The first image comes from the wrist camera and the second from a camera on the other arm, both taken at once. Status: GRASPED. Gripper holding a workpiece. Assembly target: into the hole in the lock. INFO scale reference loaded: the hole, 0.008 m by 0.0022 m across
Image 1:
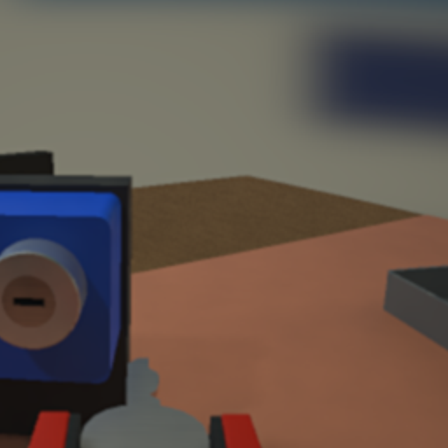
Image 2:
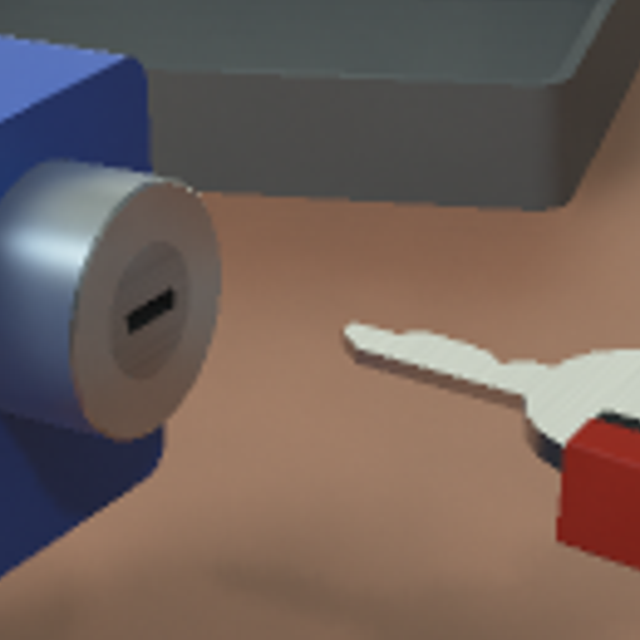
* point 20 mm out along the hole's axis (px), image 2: (330, 349)
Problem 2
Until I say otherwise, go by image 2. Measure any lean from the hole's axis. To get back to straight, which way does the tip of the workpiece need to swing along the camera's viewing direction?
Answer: Away from the camera
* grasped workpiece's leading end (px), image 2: (347, 334)
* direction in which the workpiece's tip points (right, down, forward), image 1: [0.06, -0.37, 0.93]
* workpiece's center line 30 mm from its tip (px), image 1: (144, 433)
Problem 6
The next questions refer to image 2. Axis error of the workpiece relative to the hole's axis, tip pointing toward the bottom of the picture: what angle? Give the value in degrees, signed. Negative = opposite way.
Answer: -4
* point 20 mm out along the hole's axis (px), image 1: (10, 332)
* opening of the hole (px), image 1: (28, 301)
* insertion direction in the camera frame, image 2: [-0.77, -0.18, 0.61]
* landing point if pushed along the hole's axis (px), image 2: (311, 326)
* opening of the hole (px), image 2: (150, 310)
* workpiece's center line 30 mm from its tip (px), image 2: (621, 412)
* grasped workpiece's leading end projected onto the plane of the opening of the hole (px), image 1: (144, 353)
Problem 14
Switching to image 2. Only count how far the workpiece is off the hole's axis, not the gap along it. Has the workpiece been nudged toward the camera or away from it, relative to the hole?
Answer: Away from it
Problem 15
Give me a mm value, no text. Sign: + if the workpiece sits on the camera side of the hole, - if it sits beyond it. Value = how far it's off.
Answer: -31
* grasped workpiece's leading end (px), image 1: (143, 360)
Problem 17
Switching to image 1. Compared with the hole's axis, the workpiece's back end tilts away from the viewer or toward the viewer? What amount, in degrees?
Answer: away, 4 degrees
